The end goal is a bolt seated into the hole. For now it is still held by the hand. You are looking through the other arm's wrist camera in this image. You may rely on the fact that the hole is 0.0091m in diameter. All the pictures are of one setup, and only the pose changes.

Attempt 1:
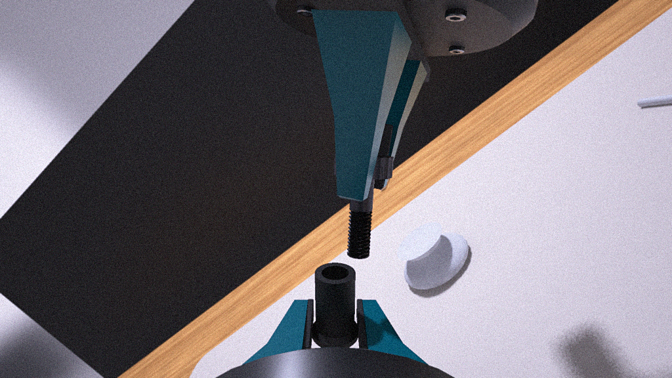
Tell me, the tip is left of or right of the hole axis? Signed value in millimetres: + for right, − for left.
8

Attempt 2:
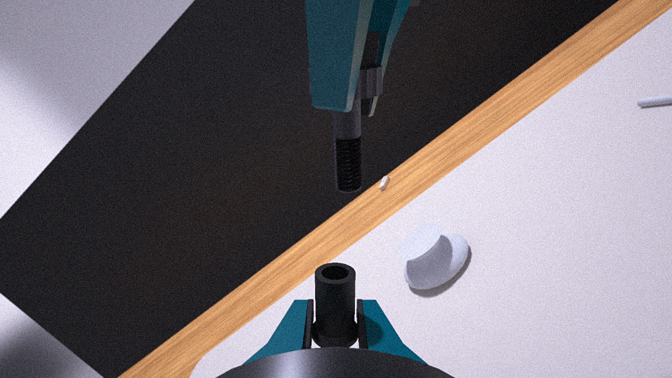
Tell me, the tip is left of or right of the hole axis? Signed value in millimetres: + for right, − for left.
4

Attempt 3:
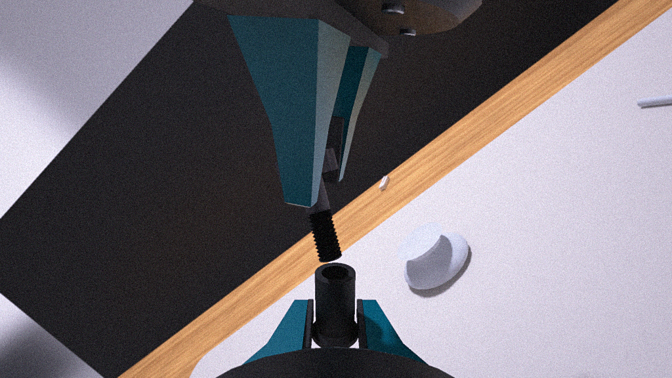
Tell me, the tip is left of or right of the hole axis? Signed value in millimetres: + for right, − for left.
-1

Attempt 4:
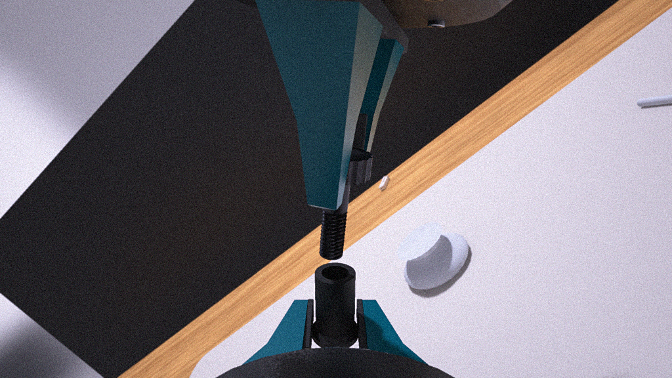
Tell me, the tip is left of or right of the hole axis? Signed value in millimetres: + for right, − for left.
-1

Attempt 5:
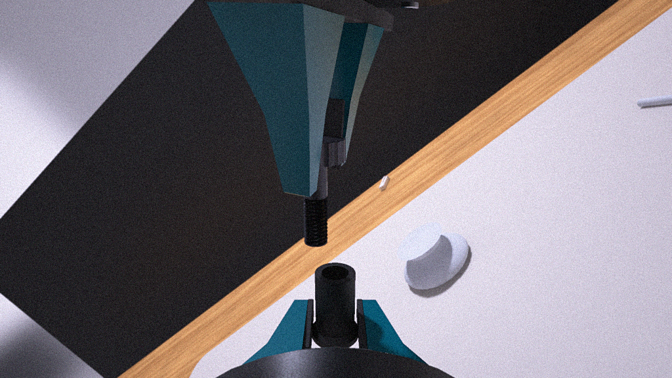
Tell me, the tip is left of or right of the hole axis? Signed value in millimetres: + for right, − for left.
-6

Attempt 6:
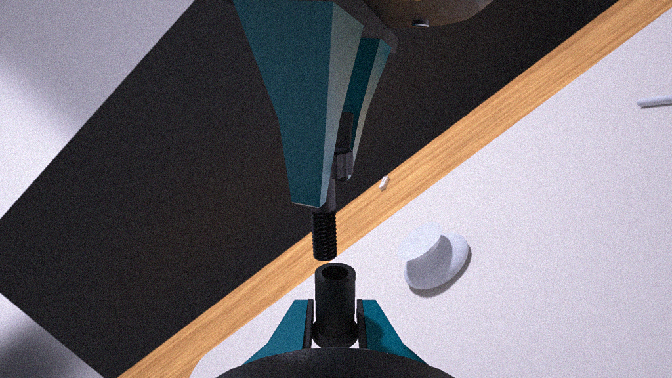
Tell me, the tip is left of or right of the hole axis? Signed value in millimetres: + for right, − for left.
-3

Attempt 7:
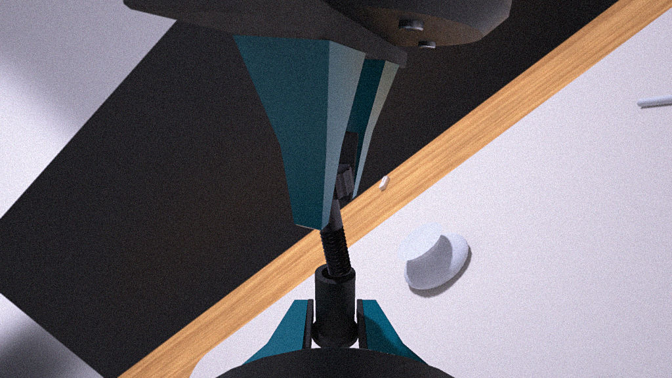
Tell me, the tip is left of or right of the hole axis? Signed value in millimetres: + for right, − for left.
2

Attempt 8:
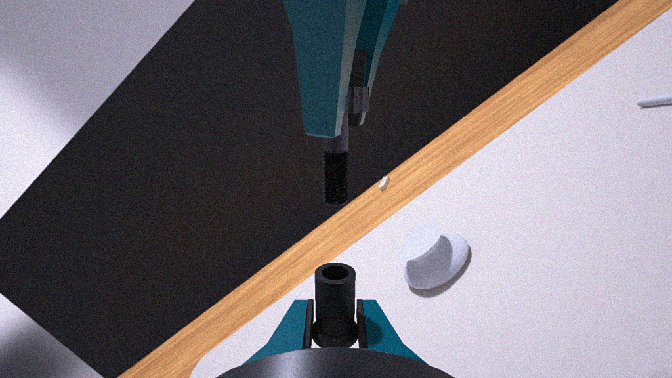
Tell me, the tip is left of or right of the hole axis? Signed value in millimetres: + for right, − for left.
0
